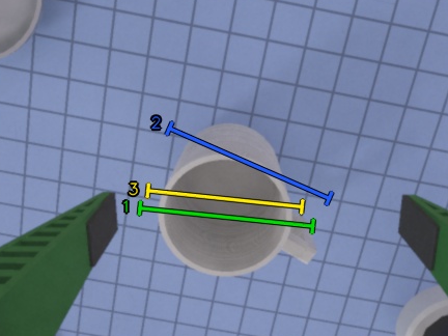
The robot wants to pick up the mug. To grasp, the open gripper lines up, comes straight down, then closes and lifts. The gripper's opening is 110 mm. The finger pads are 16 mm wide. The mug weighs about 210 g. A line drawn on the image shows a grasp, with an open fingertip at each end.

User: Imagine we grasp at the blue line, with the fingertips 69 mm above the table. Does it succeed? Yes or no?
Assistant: No
